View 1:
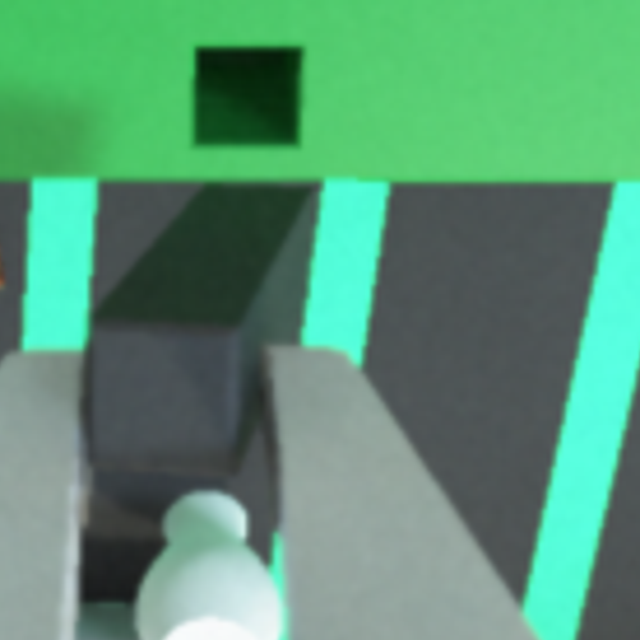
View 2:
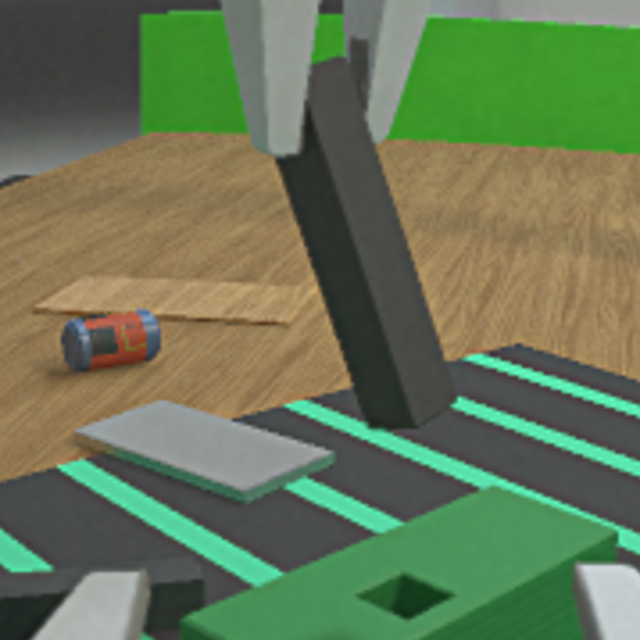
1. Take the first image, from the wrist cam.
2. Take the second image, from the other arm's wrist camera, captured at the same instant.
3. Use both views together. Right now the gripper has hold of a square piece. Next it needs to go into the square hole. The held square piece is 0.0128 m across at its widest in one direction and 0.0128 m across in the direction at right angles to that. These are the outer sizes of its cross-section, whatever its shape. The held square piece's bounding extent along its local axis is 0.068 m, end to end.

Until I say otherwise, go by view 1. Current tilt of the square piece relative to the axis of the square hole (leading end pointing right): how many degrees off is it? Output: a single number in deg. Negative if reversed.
8
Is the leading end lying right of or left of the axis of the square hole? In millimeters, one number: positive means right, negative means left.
-0.2
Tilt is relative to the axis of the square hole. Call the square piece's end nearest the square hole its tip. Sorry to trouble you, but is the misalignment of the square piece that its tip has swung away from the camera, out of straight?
Yes
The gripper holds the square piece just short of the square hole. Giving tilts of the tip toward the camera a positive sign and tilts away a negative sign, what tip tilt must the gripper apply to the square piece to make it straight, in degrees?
+18°
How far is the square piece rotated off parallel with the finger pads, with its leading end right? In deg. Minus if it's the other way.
10
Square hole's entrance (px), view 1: (246, 97)
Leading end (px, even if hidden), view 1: (259, 237)
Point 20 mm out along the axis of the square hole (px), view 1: (253, 163)
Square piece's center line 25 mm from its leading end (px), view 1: (230, 284)
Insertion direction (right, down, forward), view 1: [0.01, -0.45, 0.89]
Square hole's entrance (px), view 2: (404, 594)
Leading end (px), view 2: (413, 417)
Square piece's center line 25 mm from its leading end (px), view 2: (372, 293)
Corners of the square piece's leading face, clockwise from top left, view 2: (373, 430), (411, 407), (454, 404), (416, 428)
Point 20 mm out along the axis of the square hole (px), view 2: (408, 503)
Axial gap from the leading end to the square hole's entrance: 38.0 mm
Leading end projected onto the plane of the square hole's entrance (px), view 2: (407, 596)
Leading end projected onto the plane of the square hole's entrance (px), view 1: (245, 103)
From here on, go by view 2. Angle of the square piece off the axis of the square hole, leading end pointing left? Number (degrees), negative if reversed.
-19
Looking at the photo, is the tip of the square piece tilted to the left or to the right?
To the right.
